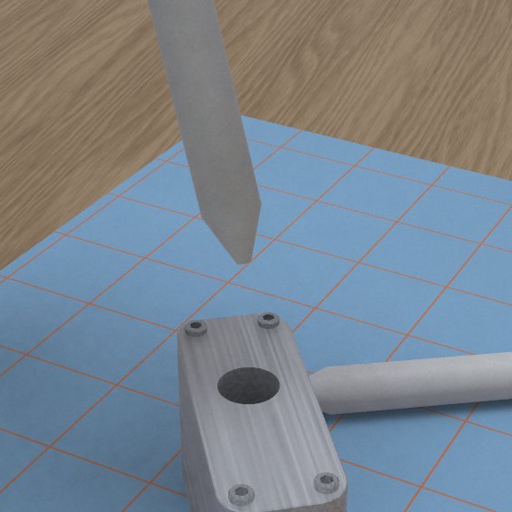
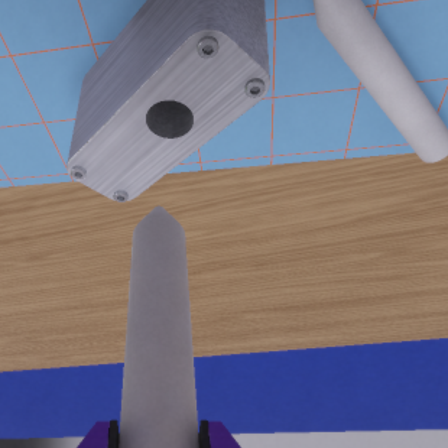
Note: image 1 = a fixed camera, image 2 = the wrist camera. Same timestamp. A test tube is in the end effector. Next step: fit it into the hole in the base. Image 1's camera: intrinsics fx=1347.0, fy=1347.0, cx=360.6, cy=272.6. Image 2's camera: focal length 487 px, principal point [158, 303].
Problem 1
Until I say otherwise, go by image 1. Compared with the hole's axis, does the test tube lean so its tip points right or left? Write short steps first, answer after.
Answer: Tip at [244, 262]
50 mm back along its center line: [194, 57]
If it were straight, that would be at [242, 67]
The difference has a component of 48.8 px left
At about 4.48 px/mm, that's 48.8 / 4.48 = 10.9 mm
Its rear end leans asin(10.9 / 50) = 13° that way, so its tip points right
=> right
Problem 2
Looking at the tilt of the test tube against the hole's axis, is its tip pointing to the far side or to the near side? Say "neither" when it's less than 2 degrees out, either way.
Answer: near side
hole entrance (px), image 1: [248, 385]
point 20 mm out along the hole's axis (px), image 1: [248, 320]
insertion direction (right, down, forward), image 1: [-0.04, 0.85, 0.52]
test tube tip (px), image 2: [158, 211]
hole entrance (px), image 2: [169, 120]
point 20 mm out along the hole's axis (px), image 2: [166, 166]
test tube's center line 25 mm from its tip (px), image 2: [158, 265]
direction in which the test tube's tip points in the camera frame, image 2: [0.00, -0.69, 0.72]
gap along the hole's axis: 37.4 mm
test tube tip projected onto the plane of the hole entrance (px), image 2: [165, 120]
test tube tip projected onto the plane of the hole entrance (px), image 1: [245, 387]
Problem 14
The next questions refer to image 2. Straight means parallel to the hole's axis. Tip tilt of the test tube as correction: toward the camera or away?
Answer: As correction, the tip should be tilted 19° toward the camera.
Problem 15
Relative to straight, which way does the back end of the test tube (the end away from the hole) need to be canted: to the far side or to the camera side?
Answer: Far side
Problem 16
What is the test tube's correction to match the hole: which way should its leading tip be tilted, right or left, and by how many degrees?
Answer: Right, 2 degrees
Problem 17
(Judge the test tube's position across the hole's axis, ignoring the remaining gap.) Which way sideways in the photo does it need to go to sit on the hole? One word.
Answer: right
